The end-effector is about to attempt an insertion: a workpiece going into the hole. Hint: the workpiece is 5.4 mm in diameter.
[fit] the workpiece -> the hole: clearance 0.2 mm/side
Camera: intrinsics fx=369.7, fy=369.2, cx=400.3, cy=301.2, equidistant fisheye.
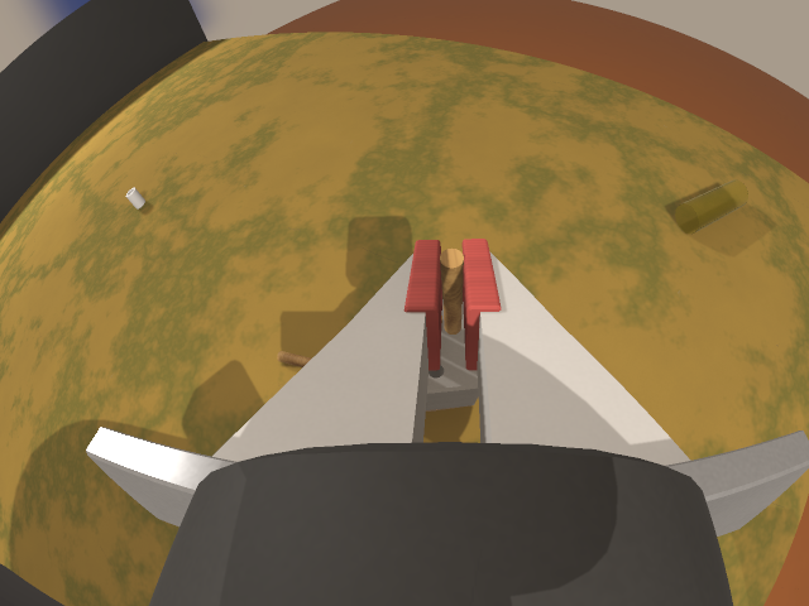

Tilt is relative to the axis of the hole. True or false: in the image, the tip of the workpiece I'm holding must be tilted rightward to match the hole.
False
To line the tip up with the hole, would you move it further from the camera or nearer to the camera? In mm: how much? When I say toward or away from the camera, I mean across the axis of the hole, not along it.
7.0 mm nearer
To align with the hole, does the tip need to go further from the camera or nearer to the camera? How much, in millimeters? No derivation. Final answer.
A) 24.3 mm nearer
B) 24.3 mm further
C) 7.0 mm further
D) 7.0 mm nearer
D
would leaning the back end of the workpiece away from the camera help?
yes
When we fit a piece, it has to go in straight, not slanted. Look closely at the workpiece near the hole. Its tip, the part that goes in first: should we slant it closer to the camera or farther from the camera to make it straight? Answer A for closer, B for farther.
A
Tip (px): [452, 327]
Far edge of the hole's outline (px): [436, 363]
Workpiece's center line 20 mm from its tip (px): [452, 297]
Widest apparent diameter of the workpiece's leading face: 17 px
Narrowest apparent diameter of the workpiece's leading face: 15 px
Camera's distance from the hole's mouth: 13.6 cm
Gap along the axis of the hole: 22.1 mm
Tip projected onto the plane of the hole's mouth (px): [448, 354]
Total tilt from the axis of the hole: 6 deg
